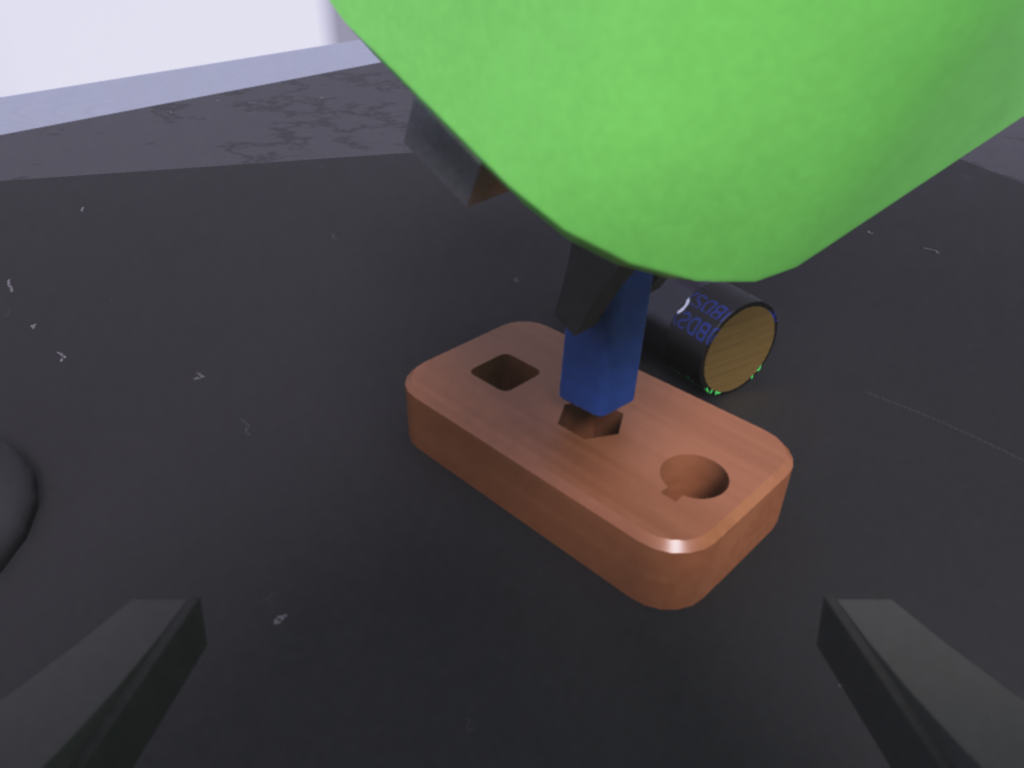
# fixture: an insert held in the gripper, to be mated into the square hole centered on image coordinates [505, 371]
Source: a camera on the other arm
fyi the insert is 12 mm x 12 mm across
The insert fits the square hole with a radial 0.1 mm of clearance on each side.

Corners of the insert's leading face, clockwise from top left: [560, 397], [592, 382], [631, 401], [599, 418]

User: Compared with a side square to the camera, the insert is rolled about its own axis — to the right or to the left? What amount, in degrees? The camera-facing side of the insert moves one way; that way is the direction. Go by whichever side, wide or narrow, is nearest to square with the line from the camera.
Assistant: 35.6° left
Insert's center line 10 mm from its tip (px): [601, 355]

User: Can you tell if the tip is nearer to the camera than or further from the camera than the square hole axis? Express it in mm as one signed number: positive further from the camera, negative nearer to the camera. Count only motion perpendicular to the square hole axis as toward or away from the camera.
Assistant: -15.7

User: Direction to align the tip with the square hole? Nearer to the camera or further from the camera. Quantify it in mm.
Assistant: 15.7 mm further
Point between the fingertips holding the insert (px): [607, 303]
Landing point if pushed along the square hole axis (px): [594, 416]
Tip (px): [596, 399]
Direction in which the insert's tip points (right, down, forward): [-0.06, 0.88, 0.48]

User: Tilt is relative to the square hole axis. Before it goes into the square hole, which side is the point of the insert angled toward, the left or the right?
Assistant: It's angled toward the left.

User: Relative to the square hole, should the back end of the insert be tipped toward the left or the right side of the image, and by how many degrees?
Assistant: Toward the left side, 2.1 degrees
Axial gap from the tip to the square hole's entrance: 4.4 mm

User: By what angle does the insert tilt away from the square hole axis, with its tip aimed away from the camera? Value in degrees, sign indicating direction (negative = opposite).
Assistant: -4.8

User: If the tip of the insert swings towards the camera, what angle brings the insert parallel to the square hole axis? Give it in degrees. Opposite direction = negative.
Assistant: -4.8
